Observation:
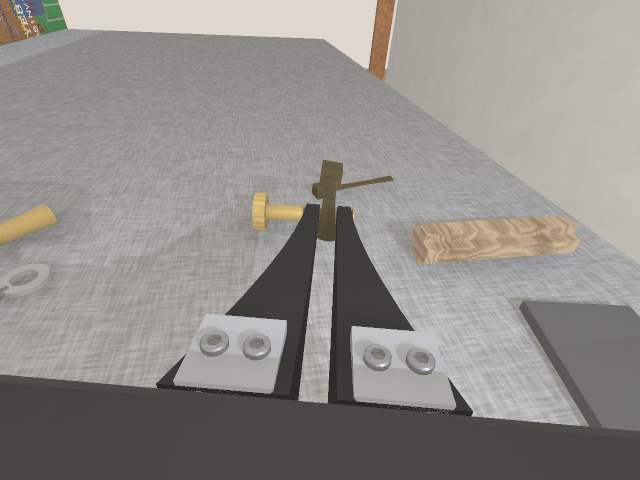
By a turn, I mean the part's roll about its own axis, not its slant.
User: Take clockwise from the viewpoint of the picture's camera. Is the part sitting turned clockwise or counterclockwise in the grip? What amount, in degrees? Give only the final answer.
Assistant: Clockwise, 5°
